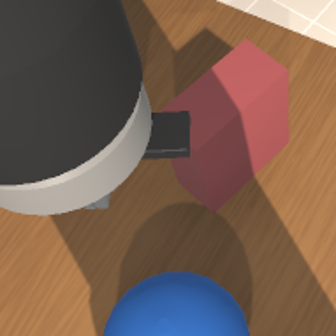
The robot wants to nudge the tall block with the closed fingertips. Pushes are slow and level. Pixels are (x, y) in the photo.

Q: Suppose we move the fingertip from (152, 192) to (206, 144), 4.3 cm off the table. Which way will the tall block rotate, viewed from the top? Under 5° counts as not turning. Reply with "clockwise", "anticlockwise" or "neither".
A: neither
